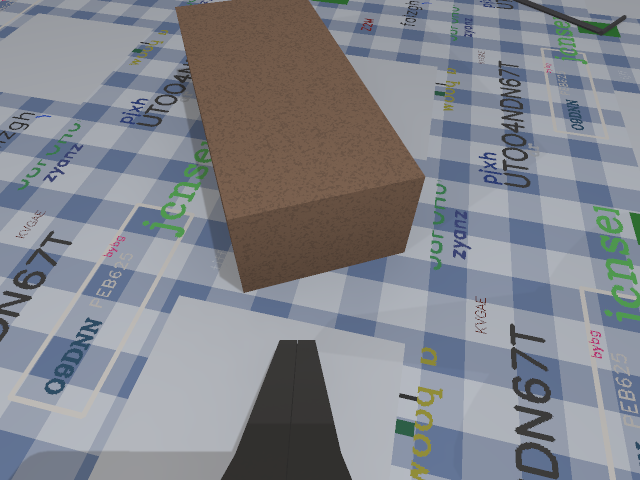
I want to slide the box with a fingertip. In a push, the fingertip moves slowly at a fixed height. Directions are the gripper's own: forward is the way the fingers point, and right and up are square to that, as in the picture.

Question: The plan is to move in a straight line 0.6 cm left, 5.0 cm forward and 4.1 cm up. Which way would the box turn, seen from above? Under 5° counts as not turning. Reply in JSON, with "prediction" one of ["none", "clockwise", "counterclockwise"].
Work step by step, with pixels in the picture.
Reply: The push goes from [297, 348] to [283, 190].
In the picture, it goes mostly up.
The center of mass is at [278, 117]. Projected to the push's height, it's at [279, 141].
The push's line passes through the center of mass.
Pushing up, through the center of mass, slides it with almost no turn.
Answer: {"prediction": "none"}
